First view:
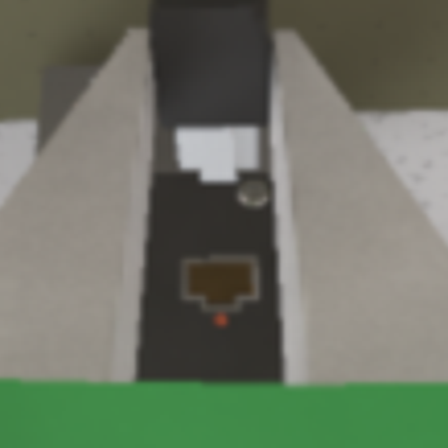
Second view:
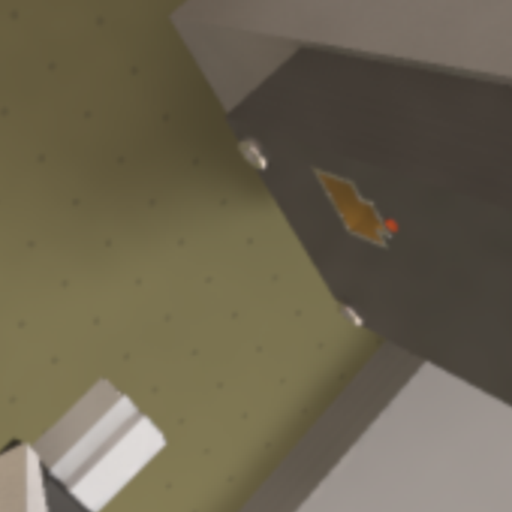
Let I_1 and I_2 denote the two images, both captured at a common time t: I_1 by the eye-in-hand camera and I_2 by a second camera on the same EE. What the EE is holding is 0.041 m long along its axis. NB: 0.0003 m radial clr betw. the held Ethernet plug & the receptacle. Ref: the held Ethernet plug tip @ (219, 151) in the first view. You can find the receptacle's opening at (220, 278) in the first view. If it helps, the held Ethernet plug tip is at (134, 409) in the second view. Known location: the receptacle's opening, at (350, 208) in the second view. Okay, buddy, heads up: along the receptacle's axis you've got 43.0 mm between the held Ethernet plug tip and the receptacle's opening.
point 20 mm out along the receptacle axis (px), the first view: (219, 222)
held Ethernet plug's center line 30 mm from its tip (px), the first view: (210, 32)
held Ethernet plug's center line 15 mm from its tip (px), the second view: (61, 482)
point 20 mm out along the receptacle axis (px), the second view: (248, 300)
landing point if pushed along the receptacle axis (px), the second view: (356, 209)
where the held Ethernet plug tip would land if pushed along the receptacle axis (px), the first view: (221, 284)
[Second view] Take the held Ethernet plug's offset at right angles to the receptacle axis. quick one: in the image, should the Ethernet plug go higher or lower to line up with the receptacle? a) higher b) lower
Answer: a
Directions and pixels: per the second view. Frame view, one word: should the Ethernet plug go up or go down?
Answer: up
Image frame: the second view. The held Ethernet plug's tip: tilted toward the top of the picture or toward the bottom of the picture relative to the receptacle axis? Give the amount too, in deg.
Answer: up, 3°
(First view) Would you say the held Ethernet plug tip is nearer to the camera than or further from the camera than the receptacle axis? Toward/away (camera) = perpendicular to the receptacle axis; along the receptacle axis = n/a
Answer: nearer
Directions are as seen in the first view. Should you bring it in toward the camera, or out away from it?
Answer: Out away from it
